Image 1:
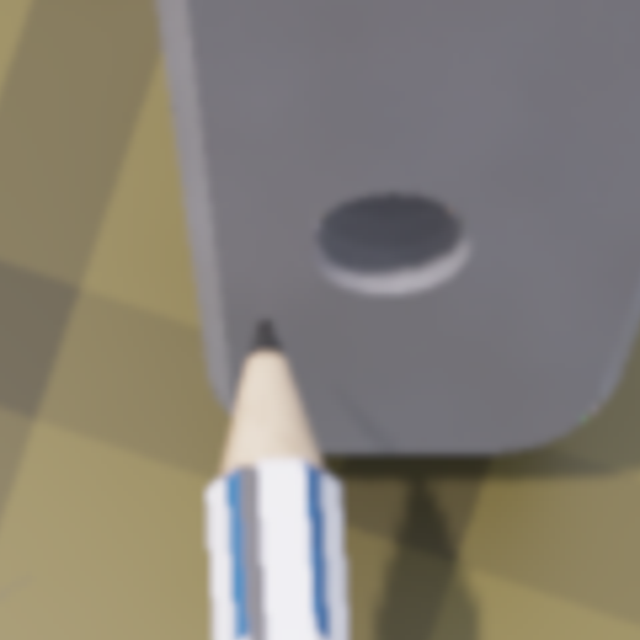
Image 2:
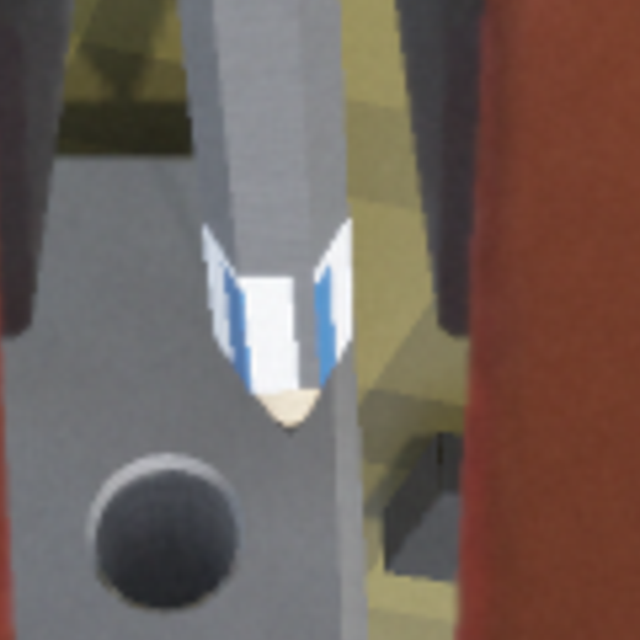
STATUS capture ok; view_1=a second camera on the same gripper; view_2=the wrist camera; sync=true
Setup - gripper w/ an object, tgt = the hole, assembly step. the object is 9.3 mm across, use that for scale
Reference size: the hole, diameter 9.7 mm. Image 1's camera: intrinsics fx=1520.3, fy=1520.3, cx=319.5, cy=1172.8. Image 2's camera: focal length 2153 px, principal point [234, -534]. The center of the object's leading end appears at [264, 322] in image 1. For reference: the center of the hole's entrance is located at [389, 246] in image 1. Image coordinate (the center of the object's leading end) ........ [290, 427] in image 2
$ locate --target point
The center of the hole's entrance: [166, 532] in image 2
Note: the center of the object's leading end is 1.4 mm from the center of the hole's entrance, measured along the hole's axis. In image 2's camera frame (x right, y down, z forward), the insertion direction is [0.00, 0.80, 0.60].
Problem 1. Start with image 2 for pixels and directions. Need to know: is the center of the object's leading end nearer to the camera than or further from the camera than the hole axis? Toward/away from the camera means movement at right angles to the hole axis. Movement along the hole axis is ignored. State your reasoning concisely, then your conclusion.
Image 2: leading end at [290, 427], hole at [166, 532]
Image 1: leading end at [264, 322], hole at [389, 246]
Let g be the gap along the axis, d the offset away from image 2's camera, and s the offset to the right in image 2
s ≈ 8.7 mm
In image 2 it looks 6.1 mm out along the axis: 0.45 g + 0.89 d - 0.05 s = 6.1
In image 1 it looks 4.5 mm out along the axis: 0.85 g + 0.52 d - 0.02 s = 4.5
Solving: g = 1.5 mm, d = 6.6 mm
Answer: Further
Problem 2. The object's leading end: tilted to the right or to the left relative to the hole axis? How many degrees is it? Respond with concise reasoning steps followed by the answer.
Leading end at [290, 427]
30 mm back along its center line: [271, 173]
If it were straight, that would be at [298, 172]
The difference has a component of 26.7 px to the left
At about 16.04 px/mm, that's 26.7 / 16.04 = 1.7 mm
Its rear end leans asin(1.7 / 30) = 3° that way, so its leading end points to the right
Answer: 3° right
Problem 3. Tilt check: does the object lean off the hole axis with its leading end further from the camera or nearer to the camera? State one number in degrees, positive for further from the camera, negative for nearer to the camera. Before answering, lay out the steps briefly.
If it were straight, the object would be seen about 29° from end-on
It's seen about 29° from end-on
Its rear end leans 29 - 29 = 0°
Answer: 0
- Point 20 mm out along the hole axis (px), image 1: [389, 542]
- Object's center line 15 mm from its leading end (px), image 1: [276, 530]
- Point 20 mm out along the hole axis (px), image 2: [160, 373]
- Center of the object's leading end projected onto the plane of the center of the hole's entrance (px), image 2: [290, 437]
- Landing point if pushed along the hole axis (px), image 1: [264, 303]
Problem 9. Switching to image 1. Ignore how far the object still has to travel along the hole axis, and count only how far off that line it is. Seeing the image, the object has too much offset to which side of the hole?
The left
